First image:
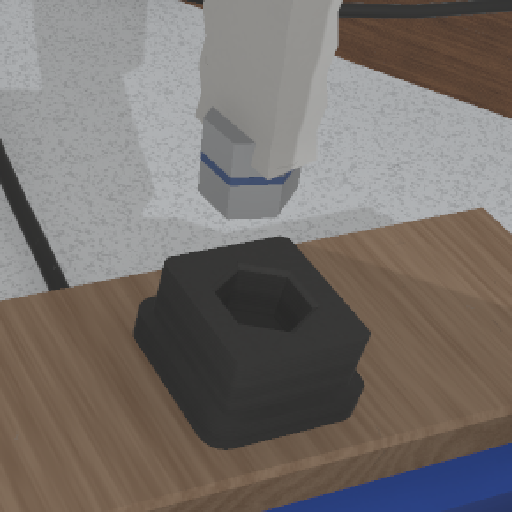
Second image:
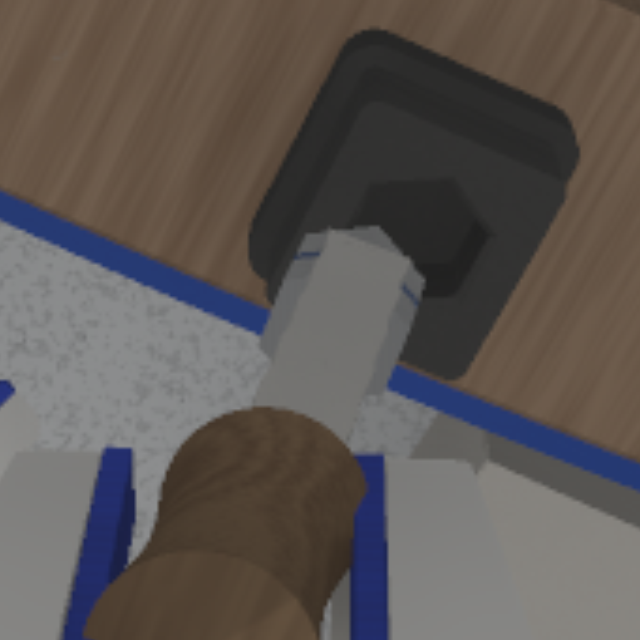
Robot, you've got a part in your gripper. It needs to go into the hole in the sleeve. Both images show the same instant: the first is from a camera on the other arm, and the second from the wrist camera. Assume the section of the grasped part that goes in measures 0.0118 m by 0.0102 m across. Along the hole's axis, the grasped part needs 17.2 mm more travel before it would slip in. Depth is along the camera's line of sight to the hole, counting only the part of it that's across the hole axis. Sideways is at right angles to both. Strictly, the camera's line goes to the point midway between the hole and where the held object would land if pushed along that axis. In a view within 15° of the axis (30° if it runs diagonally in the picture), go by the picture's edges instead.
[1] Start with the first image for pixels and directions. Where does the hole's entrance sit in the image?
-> [265, 296]

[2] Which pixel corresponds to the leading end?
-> [247, 192]

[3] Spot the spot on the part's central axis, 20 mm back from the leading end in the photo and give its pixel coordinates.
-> [265, 43]

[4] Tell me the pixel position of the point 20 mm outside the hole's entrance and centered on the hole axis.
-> [308, 170]

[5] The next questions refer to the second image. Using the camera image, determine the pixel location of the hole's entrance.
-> [415, 245]

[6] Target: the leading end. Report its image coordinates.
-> [353, 286]

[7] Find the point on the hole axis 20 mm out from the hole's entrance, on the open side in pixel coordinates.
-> [423, 347]

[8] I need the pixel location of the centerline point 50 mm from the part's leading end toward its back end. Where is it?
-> [231, 586]

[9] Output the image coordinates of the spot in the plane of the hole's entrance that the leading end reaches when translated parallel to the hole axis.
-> [353, 202]

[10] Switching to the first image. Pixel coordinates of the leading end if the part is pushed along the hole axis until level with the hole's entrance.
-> [215, 299]

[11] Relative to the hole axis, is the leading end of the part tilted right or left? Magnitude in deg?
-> Right, 7°

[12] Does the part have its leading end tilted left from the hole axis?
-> No

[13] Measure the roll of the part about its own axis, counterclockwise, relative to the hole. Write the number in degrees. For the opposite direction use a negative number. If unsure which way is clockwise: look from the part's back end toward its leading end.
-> 6

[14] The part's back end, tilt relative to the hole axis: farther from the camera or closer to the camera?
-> Closer

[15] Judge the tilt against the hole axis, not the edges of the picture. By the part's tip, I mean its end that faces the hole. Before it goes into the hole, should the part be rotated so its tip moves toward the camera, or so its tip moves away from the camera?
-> It should be rotated so its tip moves toward the camera.

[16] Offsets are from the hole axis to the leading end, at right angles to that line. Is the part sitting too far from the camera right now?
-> No

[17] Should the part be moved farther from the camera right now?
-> Yes
